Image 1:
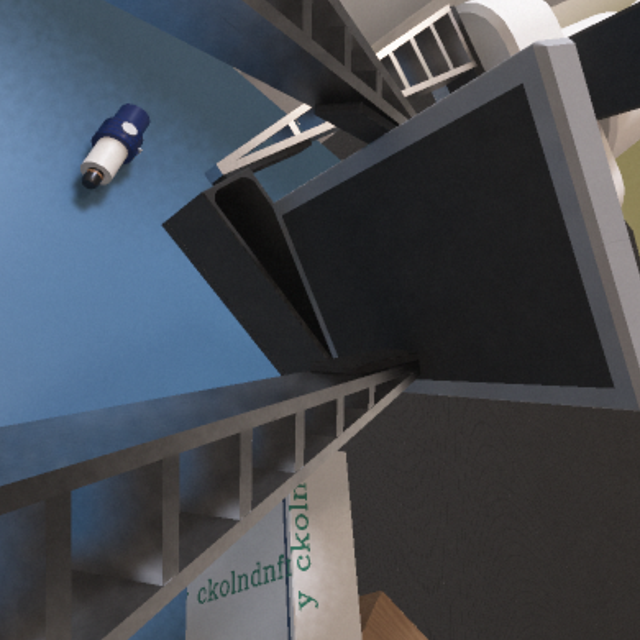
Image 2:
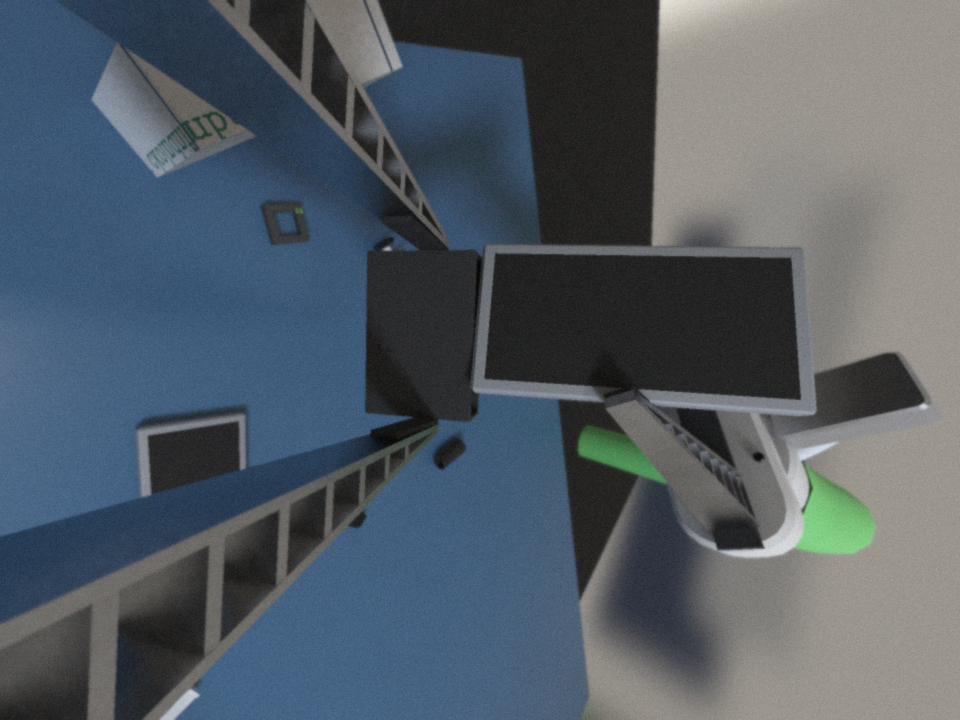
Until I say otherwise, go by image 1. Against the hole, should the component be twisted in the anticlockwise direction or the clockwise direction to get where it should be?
anticlockwise
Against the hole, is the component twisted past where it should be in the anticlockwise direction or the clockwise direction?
clockwise
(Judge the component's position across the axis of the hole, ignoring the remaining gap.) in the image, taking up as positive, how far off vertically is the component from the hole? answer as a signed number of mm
-6 mm
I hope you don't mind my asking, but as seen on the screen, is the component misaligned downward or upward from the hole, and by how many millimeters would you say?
Downward, 6 mm
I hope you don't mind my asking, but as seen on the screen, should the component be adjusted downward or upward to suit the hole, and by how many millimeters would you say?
Upward, 6 mm
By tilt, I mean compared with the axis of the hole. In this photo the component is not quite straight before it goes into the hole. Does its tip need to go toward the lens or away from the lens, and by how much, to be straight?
Toward the lens, 3°
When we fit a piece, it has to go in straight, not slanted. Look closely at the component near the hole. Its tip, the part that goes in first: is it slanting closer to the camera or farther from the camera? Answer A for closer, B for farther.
B
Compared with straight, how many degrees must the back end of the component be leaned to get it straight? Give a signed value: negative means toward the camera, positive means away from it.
+3°
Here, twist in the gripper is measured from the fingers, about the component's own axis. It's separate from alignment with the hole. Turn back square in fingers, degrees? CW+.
+21°
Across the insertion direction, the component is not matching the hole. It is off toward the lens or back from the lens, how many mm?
Back from the lens, 5 mm.
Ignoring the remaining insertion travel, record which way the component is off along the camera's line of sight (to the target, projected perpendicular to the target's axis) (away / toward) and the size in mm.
Away, 5 mm
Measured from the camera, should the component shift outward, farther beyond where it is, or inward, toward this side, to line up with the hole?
Inward
